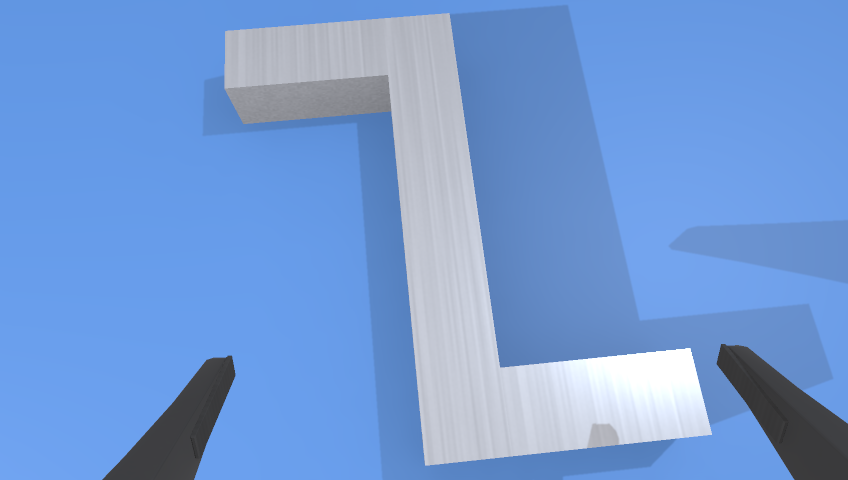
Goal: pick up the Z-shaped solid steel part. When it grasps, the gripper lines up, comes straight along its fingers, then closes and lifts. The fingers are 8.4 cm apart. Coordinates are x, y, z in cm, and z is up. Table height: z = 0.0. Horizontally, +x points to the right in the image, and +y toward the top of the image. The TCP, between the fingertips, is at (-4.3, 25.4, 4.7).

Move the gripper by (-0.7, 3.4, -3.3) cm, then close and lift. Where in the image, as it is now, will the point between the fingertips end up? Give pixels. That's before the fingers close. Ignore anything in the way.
(434, 239)

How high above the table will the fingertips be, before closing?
1.4 cm

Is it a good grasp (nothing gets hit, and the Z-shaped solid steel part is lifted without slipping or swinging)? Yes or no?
Yes

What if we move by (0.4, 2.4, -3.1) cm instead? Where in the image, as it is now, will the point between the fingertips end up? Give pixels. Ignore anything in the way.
(481, 276)

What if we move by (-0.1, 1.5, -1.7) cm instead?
(464, 297)
